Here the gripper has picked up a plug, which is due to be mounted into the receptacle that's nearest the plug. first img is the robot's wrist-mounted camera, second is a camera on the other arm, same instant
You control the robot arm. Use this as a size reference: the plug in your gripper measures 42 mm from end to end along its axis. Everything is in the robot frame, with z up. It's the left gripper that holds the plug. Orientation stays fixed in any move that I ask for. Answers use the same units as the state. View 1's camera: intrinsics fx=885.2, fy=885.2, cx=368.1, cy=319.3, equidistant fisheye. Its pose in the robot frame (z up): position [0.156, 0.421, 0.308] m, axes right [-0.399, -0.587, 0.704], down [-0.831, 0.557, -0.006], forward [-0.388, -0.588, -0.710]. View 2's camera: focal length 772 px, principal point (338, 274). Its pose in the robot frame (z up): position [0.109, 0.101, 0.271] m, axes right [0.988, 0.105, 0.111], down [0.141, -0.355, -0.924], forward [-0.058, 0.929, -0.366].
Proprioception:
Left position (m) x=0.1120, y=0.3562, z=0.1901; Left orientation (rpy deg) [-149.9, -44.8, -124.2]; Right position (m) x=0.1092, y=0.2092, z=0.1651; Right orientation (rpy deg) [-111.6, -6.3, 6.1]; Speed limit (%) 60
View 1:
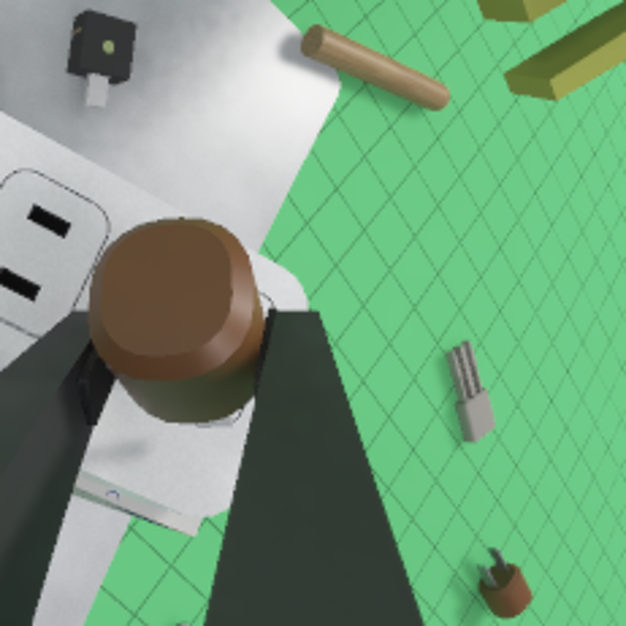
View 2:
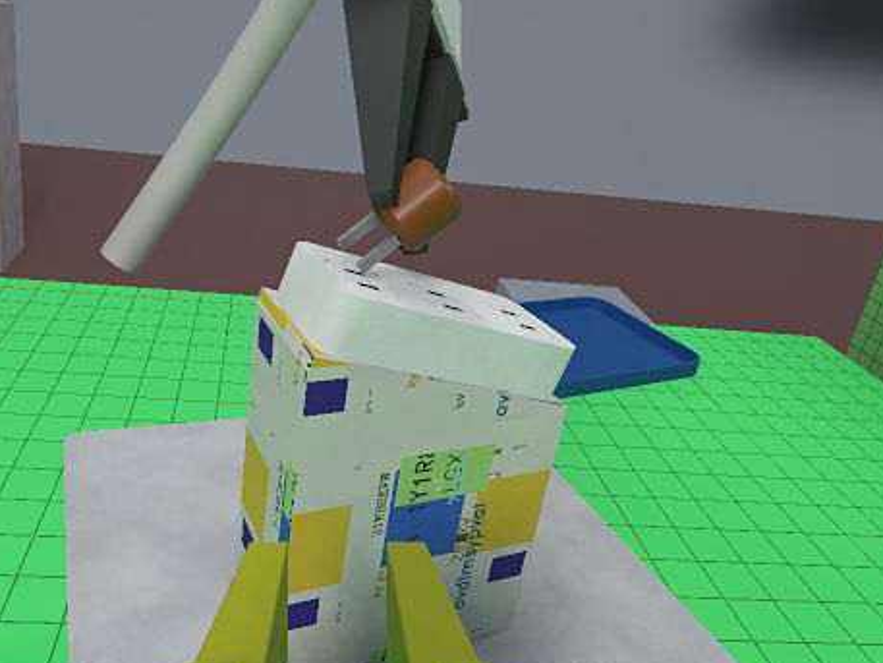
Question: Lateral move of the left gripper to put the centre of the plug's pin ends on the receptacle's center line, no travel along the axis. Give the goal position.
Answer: x=0.1184, y=0.3502, z=0.1893
